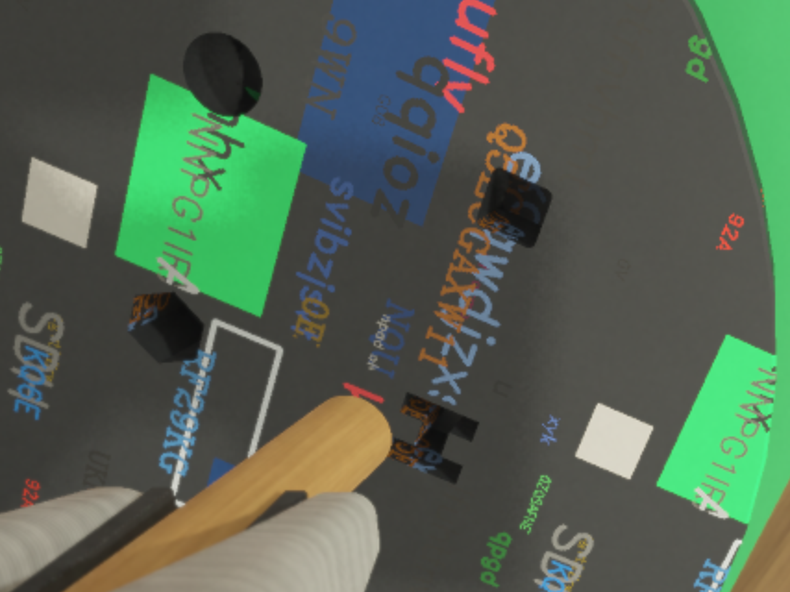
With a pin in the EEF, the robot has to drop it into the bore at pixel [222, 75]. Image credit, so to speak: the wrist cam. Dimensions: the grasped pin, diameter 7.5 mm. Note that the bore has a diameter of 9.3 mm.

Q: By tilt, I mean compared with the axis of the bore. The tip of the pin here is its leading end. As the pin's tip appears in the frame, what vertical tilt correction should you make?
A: Tip tilted up
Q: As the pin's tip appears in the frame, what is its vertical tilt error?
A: Tip tilted down
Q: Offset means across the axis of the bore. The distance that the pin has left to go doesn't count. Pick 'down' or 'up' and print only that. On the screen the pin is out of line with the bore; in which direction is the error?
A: down
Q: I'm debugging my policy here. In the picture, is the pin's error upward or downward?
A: Downward
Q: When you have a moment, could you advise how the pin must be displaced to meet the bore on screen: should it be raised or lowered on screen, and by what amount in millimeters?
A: Raised, 36.8 mm
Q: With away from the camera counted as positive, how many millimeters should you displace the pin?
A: 13.5 mm
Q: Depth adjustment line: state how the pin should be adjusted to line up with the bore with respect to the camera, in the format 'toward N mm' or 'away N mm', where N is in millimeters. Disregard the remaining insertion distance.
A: away 13.5 mm
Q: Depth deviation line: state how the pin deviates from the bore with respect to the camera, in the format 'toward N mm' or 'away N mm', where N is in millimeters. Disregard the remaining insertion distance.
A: toward 13.5 mm
